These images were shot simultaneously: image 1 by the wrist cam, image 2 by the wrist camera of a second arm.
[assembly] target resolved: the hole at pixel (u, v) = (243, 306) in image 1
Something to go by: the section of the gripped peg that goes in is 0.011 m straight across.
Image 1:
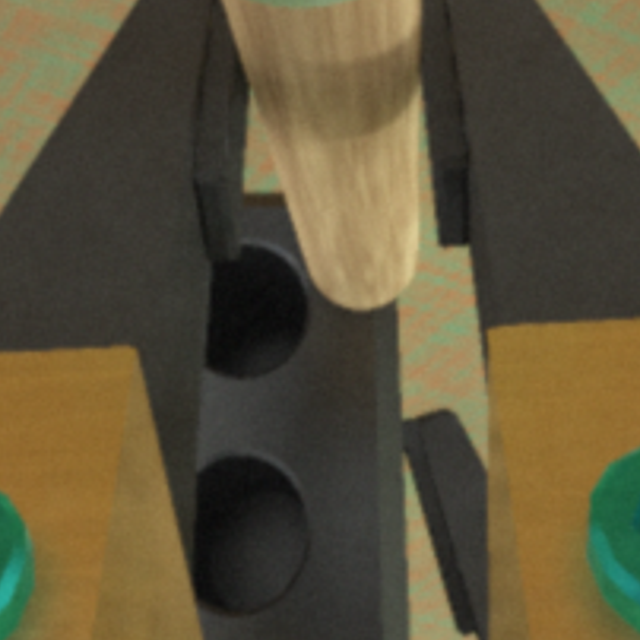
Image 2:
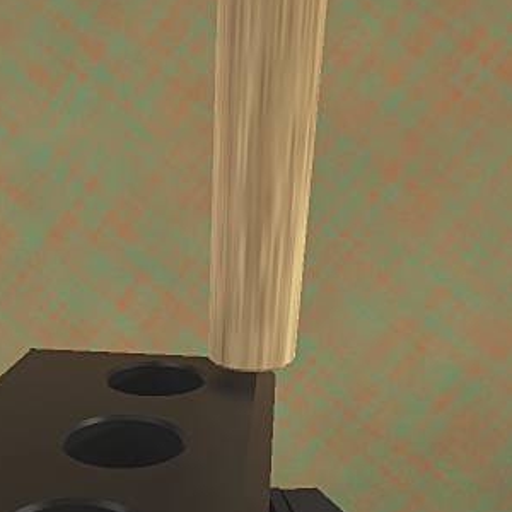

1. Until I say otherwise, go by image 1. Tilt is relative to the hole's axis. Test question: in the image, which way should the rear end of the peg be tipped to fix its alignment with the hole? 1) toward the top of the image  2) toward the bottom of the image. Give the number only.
1

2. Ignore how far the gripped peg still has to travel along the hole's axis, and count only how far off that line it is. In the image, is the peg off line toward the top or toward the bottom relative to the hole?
Toward the top

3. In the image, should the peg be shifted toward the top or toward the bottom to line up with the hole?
Toward the bottom

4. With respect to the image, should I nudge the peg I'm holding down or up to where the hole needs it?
down

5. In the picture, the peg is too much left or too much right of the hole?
Too much right
